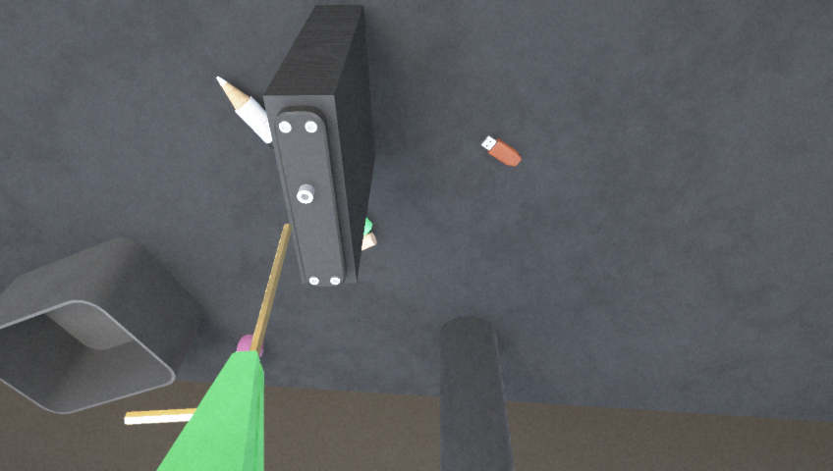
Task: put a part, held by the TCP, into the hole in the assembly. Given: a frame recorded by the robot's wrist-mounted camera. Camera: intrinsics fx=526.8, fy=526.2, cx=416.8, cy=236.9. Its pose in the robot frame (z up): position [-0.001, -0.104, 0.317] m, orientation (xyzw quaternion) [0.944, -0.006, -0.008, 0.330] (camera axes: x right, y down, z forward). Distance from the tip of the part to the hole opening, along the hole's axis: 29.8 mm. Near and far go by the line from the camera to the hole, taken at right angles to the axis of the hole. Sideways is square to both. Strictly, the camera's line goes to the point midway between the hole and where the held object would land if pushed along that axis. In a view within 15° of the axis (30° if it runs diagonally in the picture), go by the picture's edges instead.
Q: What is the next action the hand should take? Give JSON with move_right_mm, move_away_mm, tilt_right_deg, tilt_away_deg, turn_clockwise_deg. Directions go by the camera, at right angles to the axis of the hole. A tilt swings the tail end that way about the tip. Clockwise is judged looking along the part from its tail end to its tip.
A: {"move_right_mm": 2.6, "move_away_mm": 7.0, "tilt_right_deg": -2, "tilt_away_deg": 2, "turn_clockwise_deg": 1}
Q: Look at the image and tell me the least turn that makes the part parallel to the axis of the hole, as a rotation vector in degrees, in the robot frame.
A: [1, -3, 0]
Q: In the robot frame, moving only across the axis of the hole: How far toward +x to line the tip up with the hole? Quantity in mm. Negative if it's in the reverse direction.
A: -0.3
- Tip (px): (288, 226)
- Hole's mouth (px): (304, 197)
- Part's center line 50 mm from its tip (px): (260, 330)
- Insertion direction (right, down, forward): [0.01, -0.62, 0.78]
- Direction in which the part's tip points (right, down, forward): [-0.04, -0.61, 0.79]
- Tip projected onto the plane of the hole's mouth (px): (303, 181)
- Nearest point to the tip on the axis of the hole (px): (290, 242)
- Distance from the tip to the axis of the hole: 7.5 mm
